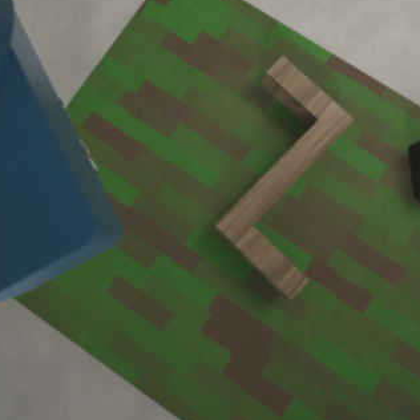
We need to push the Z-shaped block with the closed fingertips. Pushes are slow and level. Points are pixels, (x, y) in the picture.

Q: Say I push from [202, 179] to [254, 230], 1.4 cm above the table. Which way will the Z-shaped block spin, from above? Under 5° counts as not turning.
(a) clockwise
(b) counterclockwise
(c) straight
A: b
